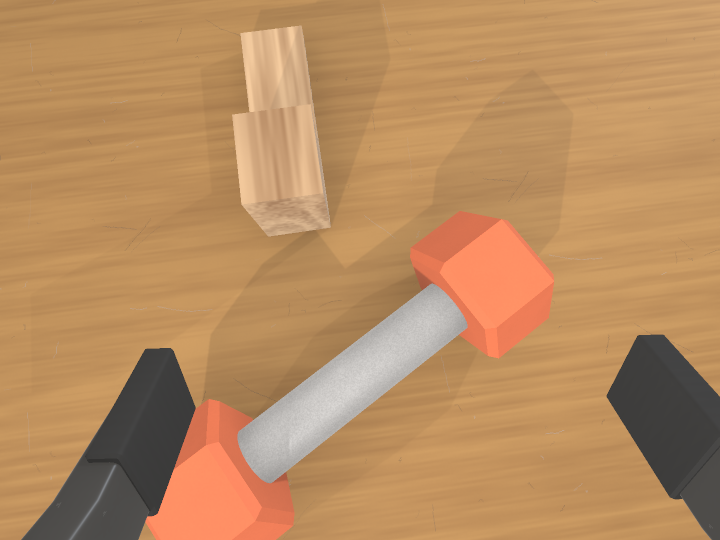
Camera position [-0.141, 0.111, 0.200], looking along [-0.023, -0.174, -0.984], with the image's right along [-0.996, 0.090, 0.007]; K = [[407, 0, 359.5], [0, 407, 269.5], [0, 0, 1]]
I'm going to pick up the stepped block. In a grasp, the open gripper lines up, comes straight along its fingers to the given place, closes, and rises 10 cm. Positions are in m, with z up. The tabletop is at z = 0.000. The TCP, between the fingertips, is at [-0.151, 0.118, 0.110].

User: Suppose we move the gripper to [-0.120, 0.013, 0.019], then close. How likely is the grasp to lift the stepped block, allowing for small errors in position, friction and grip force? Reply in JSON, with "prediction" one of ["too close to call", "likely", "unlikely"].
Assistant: {"prediction": "likely"}
